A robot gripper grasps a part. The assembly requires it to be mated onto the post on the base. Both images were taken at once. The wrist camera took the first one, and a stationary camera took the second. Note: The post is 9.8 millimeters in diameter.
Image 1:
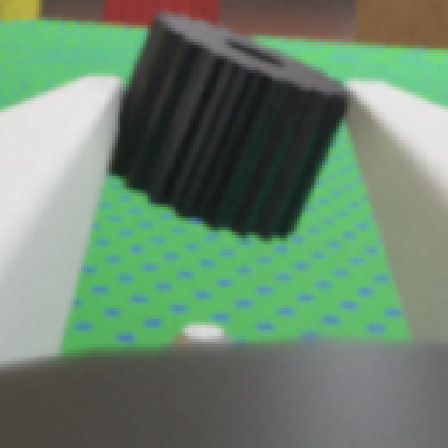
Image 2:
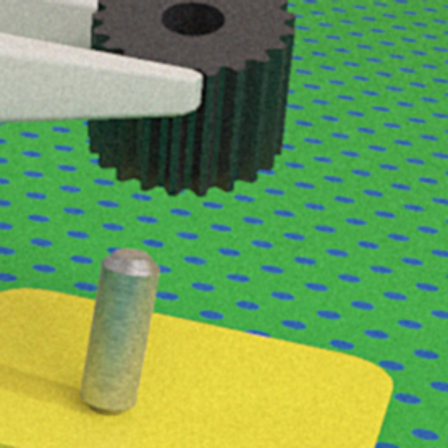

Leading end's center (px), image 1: (197, 192)
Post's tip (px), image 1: (203, 331)
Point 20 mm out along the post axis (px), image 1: (205, 204)
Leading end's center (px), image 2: (184, 139)
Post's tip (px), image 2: (132, 254)
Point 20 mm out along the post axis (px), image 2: (152, 139)
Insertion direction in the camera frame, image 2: [-0.09, 0.91, 0.41]
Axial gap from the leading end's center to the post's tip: 21 mm
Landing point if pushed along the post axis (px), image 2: (163, 258)
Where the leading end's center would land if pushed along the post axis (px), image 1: (194, 319)
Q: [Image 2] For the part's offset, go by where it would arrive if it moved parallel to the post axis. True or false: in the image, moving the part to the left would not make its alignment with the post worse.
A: True
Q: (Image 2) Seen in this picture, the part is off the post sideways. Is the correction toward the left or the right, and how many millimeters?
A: Toward the left, 5 mm
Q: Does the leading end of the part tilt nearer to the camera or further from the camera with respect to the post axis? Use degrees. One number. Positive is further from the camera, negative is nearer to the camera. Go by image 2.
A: +20
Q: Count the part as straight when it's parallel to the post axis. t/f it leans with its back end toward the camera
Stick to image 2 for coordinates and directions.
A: true
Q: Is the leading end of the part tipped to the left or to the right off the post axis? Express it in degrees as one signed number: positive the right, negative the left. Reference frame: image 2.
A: +5
